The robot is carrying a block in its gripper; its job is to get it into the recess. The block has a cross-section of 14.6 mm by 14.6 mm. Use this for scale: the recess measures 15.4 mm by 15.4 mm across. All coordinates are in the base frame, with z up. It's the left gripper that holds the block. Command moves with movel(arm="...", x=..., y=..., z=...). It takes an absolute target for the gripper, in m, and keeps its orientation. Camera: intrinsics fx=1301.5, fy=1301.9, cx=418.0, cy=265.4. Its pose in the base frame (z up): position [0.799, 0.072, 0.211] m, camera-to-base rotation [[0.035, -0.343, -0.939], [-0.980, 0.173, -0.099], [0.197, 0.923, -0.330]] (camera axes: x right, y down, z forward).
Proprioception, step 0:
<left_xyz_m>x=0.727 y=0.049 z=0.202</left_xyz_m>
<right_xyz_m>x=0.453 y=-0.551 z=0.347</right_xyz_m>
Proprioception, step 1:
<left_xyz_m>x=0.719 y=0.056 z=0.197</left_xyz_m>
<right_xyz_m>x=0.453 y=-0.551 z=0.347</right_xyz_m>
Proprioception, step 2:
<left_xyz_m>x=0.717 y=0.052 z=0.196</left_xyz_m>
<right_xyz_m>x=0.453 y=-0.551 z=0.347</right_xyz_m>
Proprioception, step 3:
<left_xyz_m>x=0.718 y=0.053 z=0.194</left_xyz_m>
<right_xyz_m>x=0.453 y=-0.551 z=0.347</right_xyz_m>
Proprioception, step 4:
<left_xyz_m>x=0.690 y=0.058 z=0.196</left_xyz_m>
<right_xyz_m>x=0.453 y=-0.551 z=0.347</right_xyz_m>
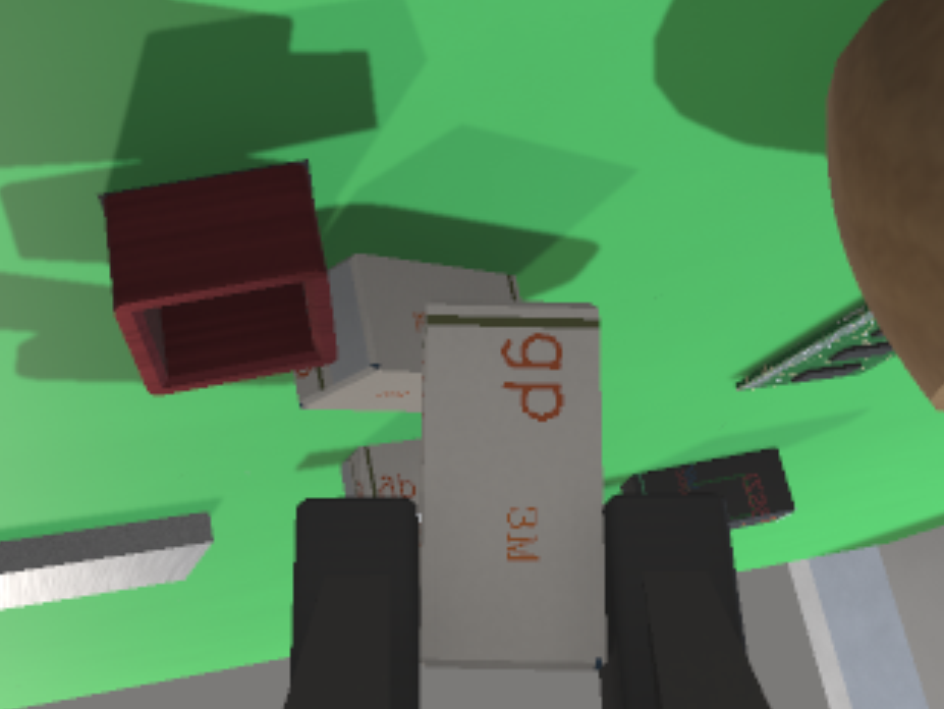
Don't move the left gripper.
movel(arm="left", x=0.690, y=0.058, z=0.196)
